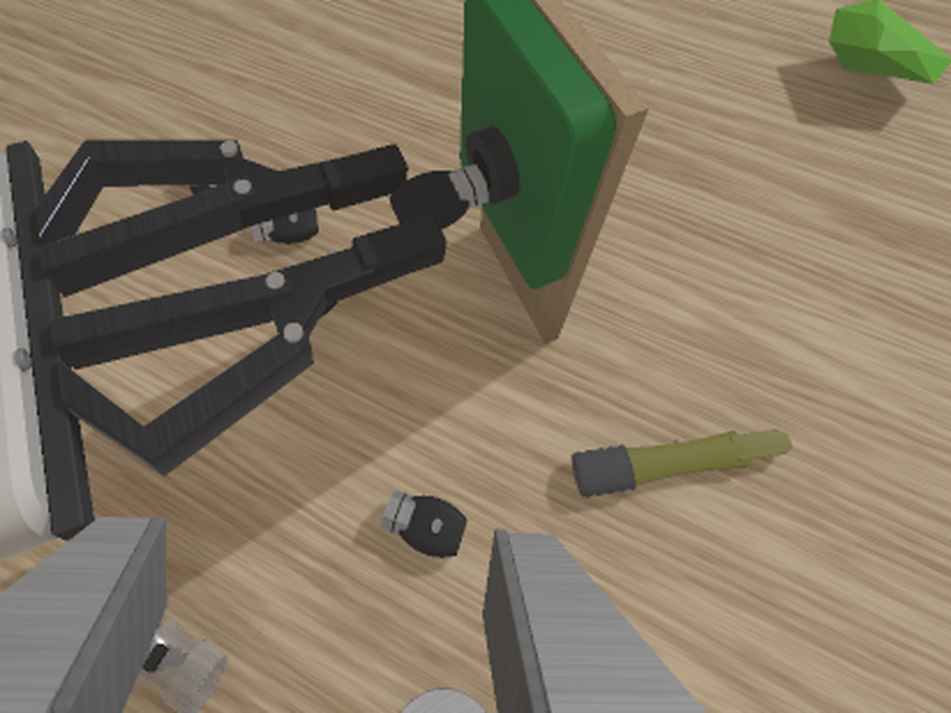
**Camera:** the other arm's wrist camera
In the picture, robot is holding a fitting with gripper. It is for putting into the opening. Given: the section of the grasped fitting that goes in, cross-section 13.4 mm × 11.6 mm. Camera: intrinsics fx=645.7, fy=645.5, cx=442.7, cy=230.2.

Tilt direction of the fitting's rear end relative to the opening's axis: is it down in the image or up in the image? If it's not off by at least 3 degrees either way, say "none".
none
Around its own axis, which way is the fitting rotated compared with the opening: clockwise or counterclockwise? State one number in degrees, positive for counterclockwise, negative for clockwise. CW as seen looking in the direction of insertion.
-8
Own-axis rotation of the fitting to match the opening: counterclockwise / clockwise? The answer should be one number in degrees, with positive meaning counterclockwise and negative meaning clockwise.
+8
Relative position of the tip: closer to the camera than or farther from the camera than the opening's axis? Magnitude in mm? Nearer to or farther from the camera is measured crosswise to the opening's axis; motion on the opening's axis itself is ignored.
Can't tell exactly from this view: somewhere between 1.0 mm closer and 9.0 mm farther. I'd look again from closer, or from another side.
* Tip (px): (479, 182)
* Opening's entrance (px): (481, 169)
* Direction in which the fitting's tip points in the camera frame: [0.91, -0.37, 0.21]
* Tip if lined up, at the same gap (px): (477, 170)
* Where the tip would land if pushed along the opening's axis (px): (483, 181)
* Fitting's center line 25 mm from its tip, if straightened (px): (403, 210)
